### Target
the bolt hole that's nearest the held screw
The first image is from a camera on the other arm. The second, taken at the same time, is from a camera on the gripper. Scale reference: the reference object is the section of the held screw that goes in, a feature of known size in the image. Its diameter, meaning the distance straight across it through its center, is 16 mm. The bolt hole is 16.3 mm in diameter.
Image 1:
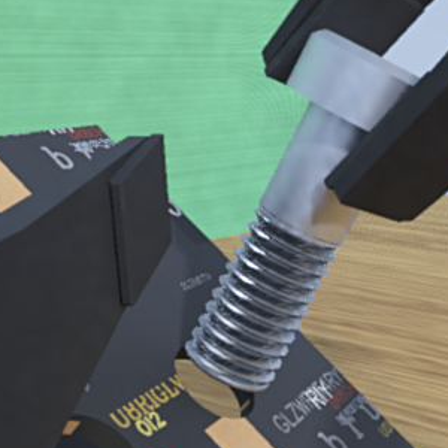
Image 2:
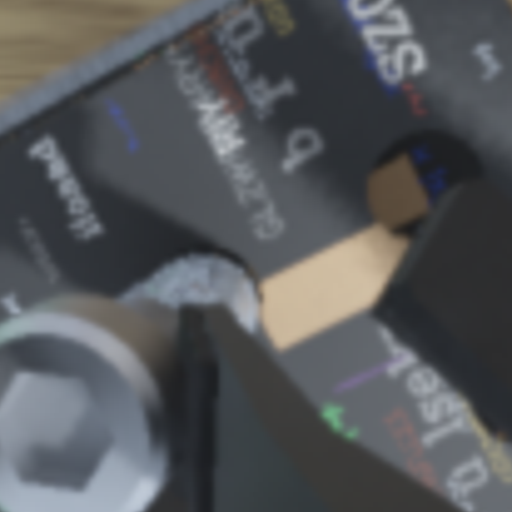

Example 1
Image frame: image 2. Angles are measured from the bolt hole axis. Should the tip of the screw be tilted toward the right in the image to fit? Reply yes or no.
no
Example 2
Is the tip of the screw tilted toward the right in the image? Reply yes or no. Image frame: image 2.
yes
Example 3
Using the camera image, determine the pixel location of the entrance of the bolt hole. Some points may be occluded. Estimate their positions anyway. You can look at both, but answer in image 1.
(215, 380)
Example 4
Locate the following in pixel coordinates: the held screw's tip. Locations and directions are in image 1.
(226, 367)
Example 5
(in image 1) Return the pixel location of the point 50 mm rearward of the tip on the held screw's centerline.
(362, 103)
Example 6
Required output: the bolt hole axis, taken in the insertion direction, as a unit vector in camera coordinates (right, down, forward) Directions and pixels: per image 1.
[-0.63, 0.71, 0.32]
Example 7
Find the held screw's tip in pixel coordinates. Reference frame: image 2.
(207, 306)
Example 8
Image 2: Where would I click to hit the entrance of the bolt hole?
(206, 300)
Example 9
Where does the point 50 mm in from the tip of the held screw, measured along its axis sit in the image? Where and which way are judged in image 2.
(79, 409)
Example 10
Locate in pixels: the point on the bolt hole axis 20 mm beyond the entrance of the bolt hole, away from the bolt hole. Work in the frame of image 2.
(210, 338)
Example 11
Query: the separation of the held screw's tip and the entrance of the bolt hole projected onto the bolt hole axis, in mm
3 mm
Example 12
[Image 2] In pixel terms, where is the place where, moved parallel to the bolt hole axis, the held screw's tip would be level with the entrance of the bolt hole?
(206, 300)
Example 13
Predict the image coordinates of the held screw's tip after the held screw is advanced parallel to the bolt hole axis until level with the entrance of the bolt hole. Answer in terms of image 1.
(215, 380)
